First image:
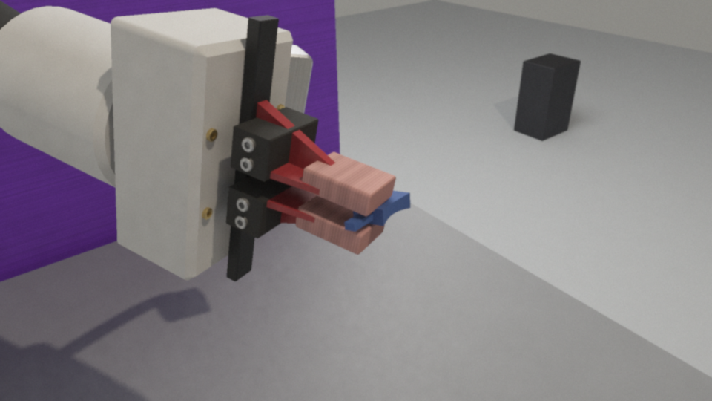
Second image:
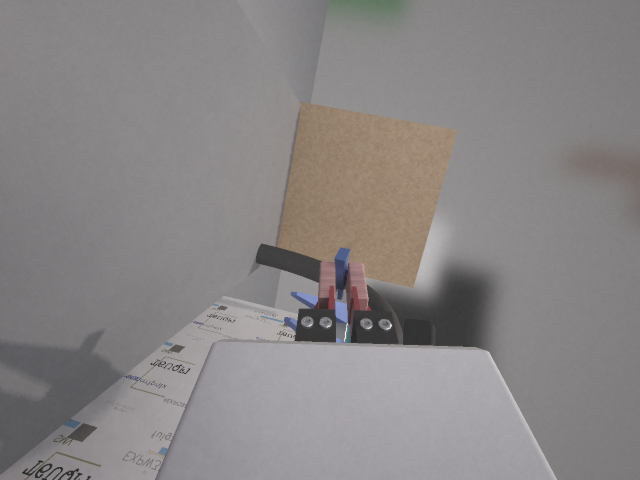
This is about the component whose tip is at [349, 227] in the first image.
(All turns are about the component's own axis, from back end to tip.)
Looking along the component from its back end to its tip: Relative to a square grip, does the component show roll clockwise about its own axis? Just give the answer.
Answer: Yes
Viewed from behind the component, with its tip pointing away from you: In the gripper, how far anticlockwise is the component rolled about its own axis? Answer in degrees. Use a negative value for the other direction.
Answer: -17
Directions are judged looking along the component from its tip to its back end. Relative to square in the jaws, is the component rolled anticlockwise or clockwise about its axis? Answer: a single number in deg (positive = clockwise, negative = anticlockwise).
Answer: -17
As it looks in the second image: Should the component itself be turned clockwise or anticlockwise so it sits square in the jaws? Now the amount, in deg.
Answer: 17° anticlockwise
